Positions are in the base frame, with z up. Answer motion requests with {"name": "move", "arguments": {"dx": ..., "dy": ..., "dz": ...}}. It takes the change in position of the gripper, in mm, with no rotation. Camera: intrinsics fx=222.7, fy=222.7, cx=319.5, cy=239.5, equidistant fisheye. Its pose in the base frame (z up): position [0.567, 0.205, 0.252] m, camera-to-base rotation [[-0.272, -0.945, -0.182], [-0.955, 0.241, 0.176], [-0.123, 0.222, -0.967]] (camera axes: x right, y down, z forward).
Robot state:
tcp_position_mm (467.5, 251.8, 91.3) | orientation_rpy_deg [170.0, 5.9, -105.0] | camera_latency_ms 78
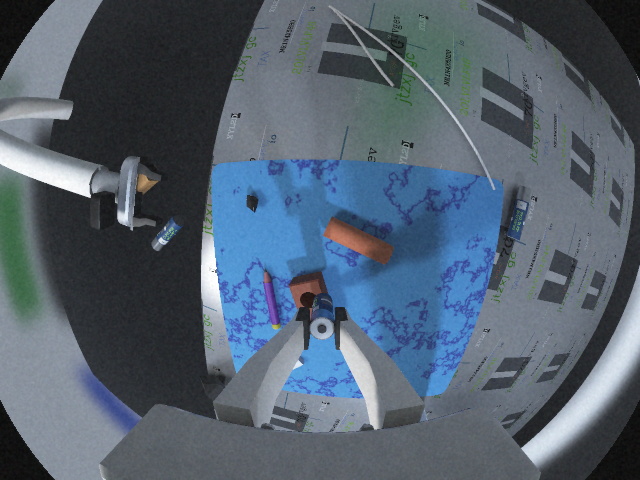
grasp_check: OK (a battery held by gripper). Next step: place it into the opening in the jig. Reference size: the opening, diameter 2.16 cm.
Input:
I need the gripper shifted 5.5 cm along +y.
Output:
{"name": "move", "arguments": {"dx": 0.0, "dy": 55.0, "dz": 0.0}}
